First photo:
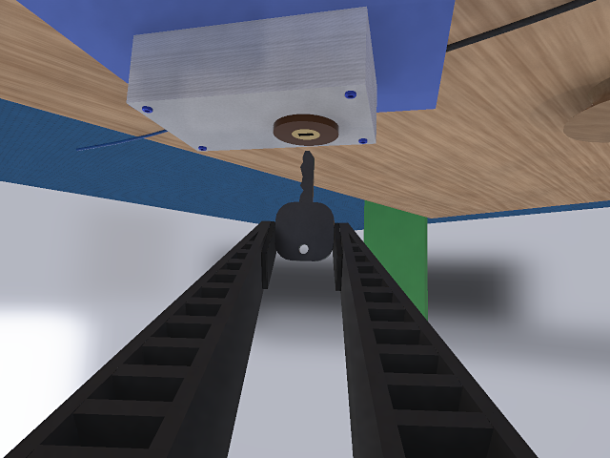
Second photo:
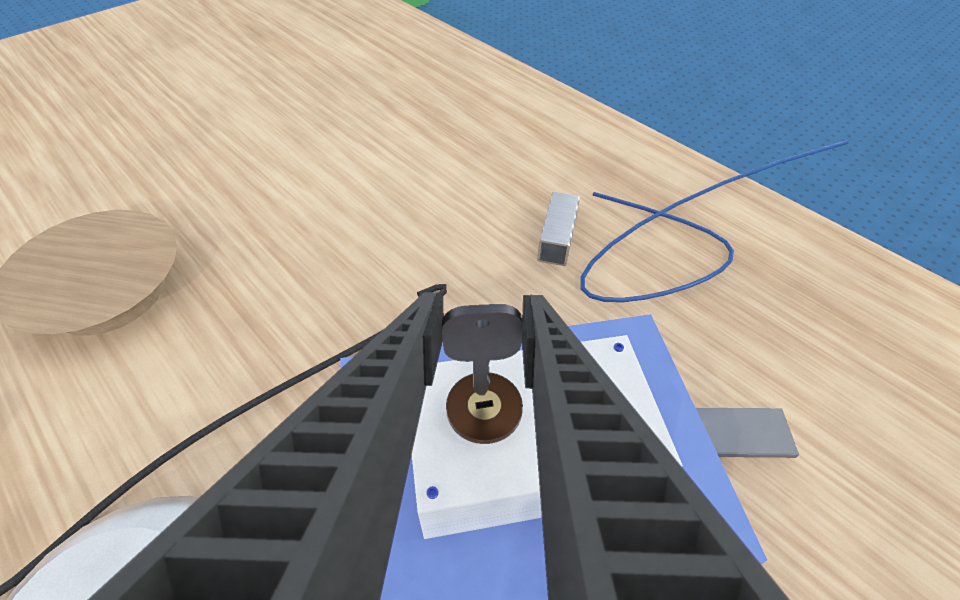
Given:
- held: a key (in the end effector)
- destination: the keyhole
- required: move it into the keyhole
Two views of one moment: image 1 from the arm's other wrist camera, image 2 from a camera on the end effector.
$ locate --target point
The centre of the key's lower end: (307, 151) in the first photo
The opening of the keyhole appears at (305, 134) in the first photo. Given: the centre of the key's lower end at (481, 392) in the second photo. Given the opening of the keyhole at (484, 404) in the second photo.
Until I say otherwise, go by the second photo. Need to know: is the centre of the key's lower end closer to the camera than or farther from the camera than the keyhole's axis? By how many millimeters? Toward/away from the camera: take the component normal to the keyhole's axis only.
1 mm farther
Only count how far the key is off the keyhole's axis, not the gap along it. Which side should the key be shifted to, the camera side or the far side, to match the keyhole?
The camera side, 1 mm.
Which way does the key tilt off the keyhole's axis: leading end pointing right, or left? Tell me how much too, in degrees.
0°
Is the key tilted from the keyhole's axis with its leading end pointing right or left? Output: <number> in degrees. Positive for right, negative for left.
0
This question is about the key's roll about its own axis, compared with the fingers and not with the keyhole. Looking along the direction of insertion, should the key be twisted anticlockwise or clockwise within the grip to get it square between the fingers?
clockwise
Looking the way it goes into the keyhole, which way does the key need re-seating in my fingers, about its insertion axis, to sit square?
Clockwise
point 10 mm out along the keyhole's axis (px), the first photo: (304, 157)
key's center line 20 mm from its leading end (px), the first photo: (305, 197)
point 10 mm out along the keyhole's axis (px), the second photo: (484, 390)
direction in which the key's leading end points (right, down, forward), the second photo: [-0.01, 0.64, 0.76]
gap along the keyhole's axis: 7 mm
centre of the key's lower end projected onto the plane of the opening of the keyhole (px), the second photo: (481, 402)
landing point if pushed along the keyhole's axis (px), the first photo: (308, 135)
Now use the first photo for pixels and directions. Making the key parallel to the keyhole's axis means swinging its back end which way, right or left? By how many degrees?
0°
